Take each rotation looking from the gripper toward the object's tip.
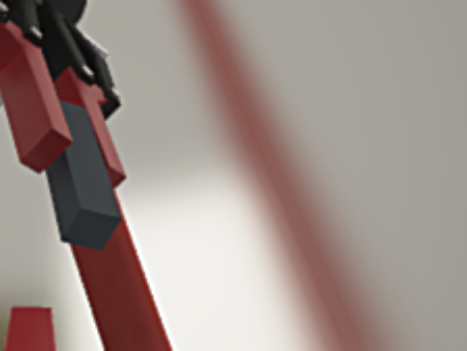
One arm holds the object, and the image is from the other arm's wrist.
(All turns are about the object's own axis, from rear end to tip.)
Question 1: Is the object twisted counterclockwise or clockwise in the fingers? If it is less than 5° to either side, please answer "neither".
Clockwise
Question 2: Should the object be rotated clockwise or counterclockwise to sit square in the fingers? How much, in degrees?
18° counterclockwise
